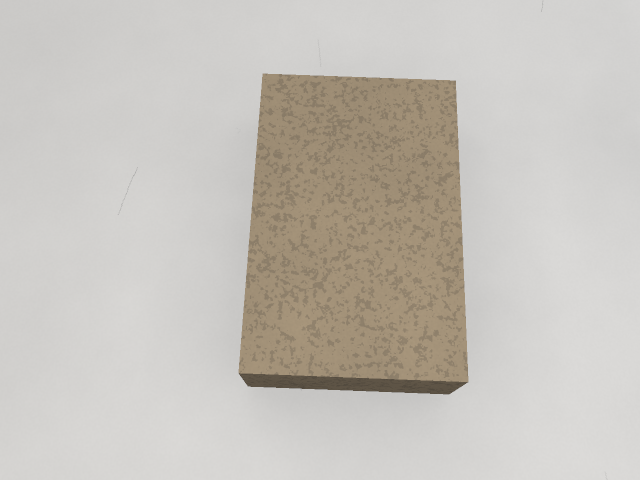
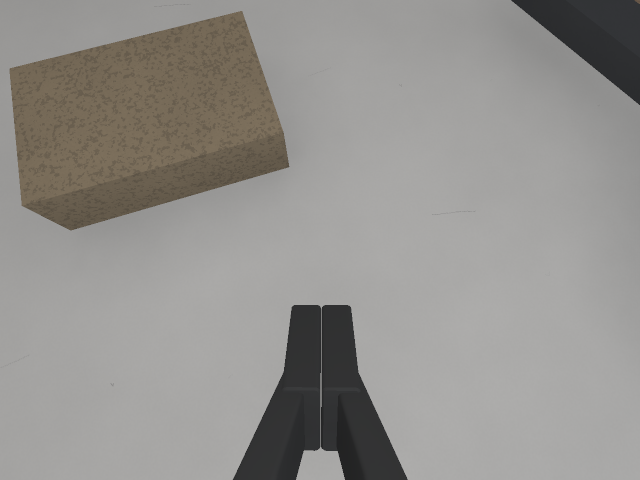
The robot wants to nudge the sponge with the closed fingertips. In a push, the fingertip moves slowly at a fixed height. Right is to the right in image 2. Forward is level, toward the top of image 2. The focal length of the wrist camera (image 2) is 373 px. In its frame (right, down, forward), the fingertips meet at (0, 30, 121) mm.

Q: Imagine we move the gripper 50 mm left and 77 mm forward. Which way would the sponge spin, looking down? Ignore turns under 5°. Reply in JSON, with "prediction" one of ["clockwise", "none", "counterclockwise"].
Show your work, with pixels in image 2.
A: The push goes from (321, 332) to (191, 128).
In image 2, it goes mostly up.
The center of mass is at (156, 120). Projected to the push's height, it's at (147, 106).
The push's line passes right of the center of mass.
Pushing up, right of the center of mass, turns it counterclockwise.
Answer: {"prediction": "counterclockwise"}
